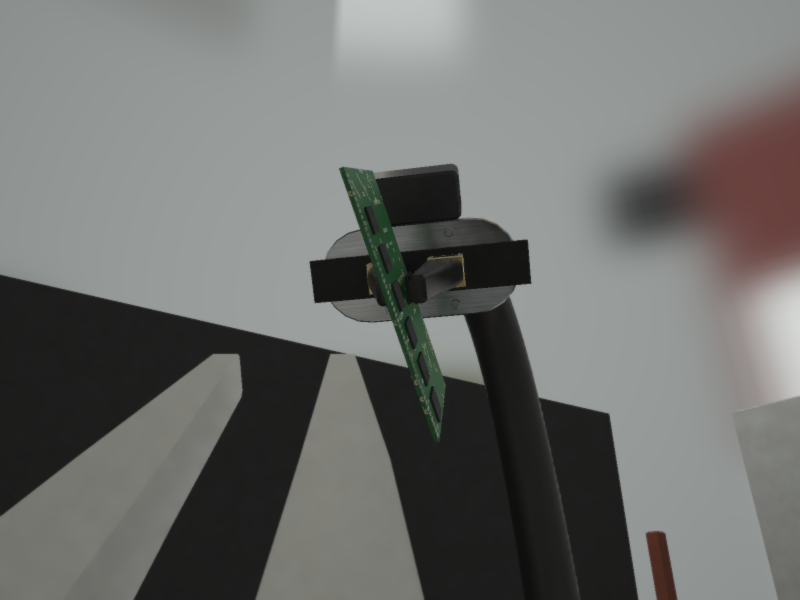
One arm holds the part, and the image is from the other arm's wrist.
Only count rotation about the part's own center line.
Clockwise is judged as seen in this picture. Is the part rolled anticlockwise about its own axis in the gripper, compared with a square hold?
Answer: Yes
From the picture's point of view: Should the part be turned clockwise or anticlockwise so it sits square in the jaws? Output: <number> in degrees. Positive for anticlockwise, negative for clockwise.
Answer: -13
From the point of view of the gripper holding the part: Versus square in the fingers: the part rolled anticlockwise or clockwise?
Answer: Clockwise
